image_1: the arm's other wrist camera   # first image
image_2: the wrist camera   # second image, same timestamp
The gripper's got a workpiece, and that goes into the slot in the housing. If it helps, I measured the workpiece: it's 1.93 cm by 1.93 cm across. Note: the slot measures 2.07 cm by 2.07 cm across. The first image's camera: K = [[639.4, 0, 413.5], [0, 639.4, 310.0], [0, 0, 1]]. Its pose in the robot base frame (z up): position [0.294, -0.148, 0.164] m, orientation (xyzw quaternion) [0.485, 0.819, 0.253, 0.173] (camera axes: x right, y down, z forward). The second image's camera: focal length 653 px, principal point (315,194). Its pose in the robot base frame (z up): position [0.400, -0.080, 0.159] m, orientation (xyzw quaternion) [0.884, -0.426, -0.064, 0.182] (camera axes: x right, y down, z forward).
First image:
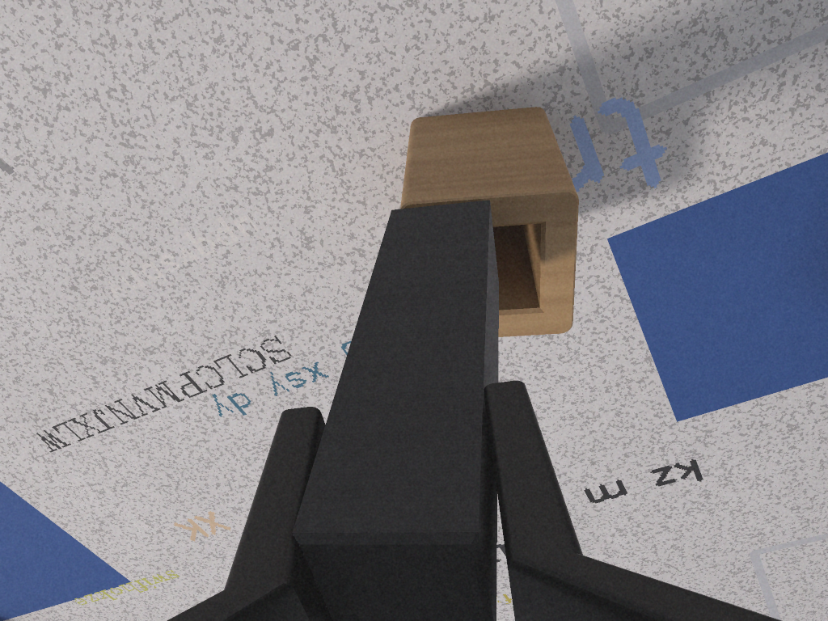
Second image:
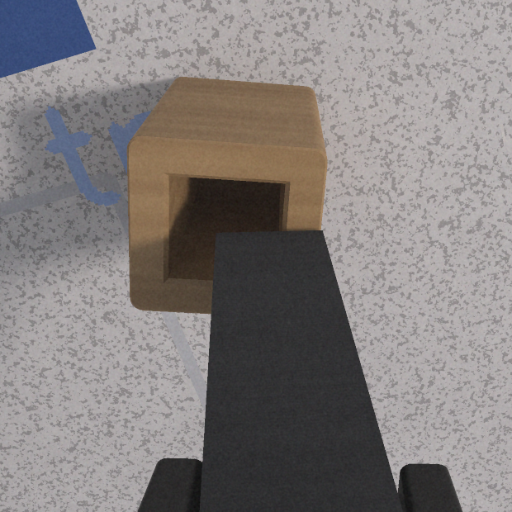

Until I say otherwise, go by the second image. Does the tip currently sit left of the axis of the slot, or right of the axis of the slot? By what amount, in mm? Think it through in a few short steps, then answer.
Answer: Tip at (269,275), slot at (225,234)
Gap along the axis ≈ 0.9 mm
Pushed straight in, it lands at (269,273)
Its miss has a component of 48.8 px right
Scale that way ≈ 5.38 px/mm
Offset = 48.8 / 5.38 = 9.1 mm
Final answer: 9.1 mm right
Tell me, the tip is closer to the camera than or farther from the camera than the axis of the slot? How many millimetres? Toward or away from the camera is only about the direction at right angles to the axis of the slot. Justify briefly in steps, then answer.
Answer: The second image: tip at (269,275), slot at (225,234)
The first image: tip at (447,246), slot at (490,272)
Let g be the gap along the axis, d the offset away from the second image's camera, and s the offset to the right in the second image
s ≈ 9.1 mm
In the second image it looks 6.2 mm out along the axis: 0.44 g + 0.9 d - 0.08 s = 6.2
In the first image it looks -6.4 mm out along the axis: 0.54 g - 0.84 d - 0.09 s = -6.4
Solving: g = 0.9 mm, d = 7.2 mm
Final answer: 7.2 mm farther
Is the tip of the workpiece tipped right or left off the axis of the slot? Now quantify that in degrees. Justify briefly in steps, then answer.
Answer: Tip at (269,275)
50 mm back along its center line: (290,487)
If it were straight, that would be at (259,485)
The difference has a component of 30.9 px right
At about 8.49 px/mm, that's 30.9 / 8.49 = 3.6 mm
Its tail end leans asin(3.6 / 50) = 4° that way, so its tip points left
Final answer: 4 deg left
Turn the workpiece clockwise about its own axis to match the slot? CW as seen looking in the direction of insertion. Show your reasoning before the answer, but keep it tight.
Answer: Across its tip, its midline runs from (222,277) to (316,274)
Matched to the slot, that would run from (222,274) to (315,276)
So it's rolled about 3° counterclockwise
Final answer: yes
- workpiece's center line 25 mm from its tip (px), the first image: (437,318)
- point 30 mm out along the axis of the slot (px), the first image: (501,366)
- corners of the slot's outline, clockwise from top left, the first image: (437,233), (541,225), (540,309), (445,315)
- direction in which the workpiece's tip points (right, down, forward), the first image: [0.11, -0.58, 0.81]
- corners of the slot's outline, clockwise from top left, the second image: (168,177), (285,185), (277,286), (167,280)
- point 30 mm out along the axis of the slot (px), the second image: (206,325)
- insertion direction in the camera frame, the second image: [-0.04, -0.38, 0.93]
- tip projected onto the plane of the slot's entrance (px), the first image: (447,243)
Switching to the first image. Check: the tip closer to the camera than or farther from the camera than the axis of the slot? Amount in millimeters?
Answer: 7.7 mm closer
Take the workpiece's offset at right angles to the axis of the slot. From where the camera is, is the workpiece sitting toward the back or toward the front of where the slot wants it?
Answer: front
